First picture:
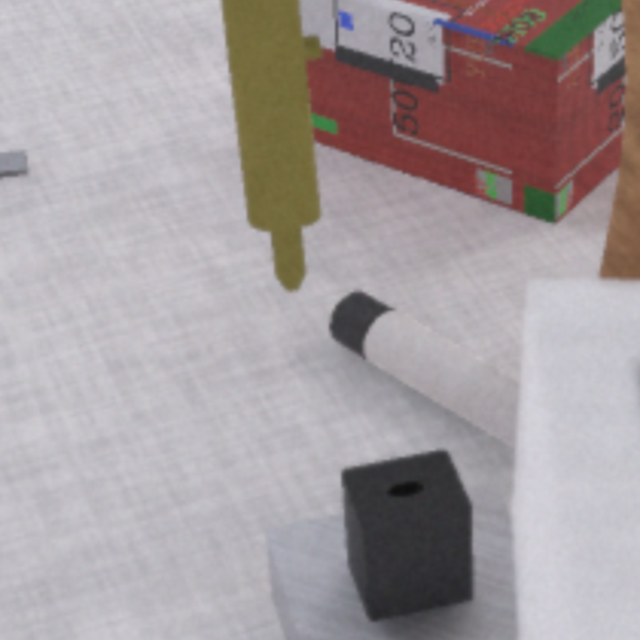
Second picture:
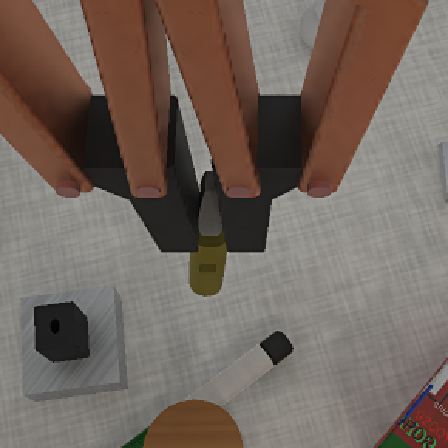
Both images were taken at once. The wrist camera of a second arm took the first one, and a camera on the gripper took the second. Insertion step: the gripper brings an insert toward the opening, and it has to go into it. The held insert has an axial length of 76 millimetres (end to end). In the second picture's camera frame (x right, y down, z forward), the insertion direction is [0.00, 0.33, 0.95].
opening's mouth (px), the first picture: [405, 488]
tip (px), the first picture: [292, 289]
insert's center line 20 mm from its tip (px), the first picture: [278, 167]
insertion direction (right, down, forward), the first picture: [0.05, 0.78, 0.62]
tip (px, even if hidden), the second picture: [205, 292]
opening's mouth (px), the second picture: [55, 326]
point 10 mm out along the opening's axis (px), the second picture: [45, 317]
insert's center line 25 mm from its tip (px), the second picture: [207, 263]
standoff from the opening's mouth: 0.2 mm
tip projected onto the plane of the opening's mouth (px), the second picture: [205, 292]
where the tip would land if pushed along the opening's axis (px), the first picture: [292, 291]

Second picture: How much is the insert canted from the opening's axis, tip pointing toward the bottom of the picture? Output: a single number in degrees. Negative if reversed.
1.2

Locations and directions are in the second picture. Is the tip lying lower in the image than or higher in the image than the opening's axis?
higher

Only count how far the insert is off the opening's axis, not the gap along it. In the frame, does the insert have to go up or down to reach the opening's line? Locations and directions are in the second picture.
It has to go down in the frame.

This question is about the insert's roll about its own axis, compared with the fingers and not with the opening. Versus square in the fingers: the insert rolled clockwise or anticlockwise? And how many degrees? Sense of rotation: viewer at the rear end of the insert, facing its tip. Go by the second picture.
anticlockwise, 0.1°

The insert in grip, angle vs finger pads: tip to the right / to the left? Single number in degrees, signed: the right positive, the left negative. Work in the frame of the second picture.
-6.9

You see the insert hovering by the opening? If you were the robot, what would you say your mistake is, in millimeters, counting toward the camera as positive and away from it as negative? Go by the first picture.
-46.1 mm
